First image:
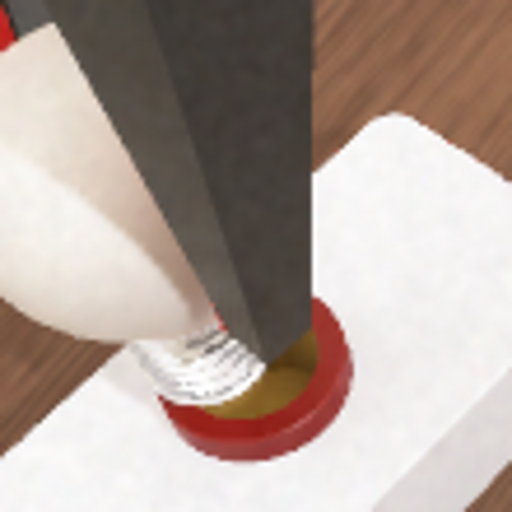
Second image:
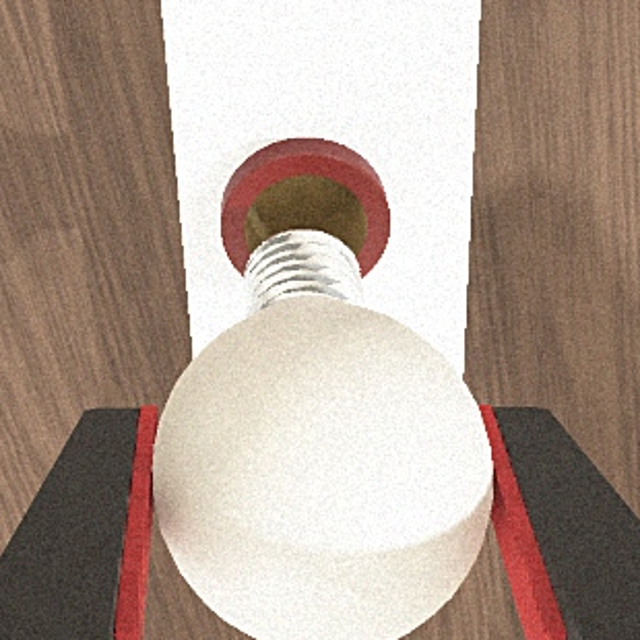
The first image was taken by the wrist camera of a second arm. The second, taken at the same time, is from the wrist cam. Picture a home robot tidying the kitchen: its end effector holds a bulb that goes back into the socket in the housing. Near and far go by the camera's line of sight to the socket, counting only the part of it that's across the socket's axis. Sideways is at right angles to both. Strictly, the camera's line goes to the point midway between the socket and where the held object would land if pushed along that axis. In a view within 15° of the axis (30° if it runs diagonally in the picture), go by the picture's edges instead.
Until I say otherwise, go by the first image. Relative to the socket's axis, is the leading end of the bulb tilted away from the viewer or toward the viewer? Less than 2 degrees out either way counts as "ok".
ok
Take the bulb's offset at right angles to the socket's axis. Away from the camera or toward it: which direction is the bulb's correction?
Away from the camera.
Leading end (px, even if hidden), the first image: (209, 352)
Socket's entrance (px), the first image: (250, 359)
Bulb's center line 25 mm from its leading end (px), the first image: (156, 244)
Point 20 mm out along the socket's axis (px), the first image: (213, 275)
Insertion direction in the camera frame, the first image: [0.03, 0.57, 0.82]
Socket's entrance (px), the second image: (305, 229)
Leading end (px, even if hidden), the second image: (300, 276)
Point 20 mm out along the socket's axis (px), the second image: (315, 307)
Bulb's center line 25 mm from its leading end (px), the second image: (312, 389)
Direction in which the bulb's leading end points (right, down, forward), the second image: [0.00, -0.47, 0.89]
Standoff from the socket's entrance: 6.0 mm
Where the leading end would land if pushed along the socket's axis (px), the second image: (298, 254)
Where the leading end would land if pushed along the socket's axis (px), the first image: (220, 376)
